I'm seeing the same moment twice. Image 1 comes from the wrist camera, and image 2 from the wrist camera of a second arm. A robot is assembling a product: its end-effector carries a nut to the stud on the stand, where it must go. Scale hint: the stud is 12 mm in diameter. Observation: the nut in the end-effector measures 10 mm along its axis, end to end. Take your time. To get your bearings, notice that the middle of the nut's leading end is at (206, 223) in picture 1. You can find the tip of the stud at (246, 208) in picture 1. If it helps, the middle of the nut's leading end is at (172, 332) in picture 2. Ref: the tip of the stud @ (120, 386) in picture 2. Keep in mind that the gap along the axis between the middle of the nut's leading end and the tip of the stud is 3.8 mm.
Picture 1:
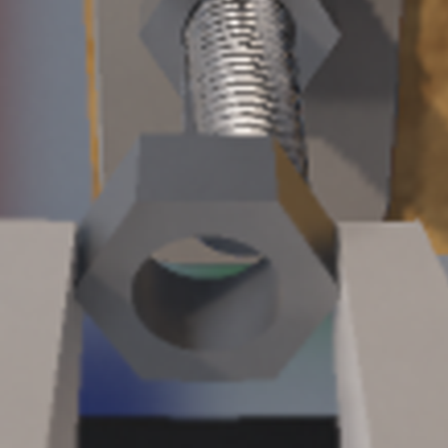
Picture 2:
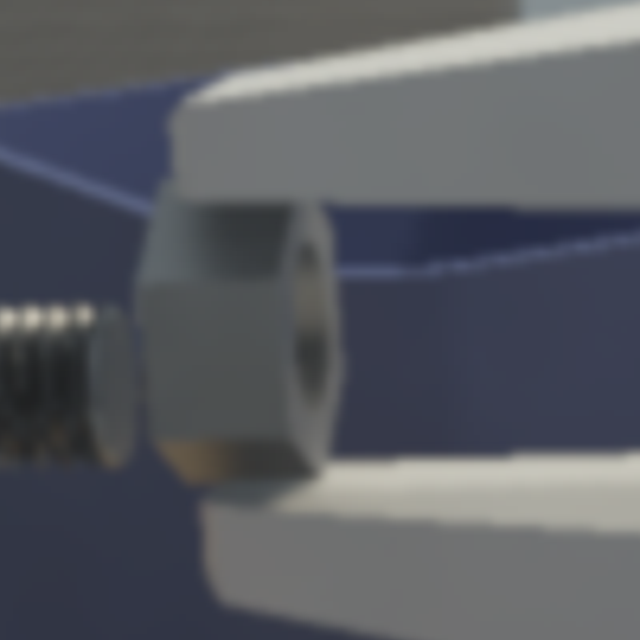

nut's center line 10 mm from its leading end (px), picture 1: (207, 294)
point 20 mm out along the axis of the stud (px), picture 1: (253, 353)
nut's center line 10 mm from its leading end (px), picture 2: (308, 328)
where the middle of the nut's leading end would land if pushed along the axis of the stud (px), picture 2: (120, 333)
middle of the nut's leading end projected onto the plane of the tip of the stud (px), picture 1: (206, 198)

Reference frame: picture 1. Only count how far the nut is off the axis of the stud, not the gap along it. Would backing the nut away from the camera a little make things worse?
No

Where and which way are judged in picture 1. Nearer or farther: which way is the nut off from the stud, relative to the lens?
Nearer

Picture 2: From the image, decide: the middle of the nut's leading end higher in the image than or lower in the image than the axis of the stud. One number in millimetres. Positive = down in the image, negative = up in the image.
-3.8

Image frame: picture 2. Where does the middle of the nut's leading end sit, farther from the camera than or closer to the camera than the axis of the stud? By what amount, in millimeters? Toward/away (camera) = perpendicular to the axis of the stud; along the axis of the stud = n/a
0.4 mm farther
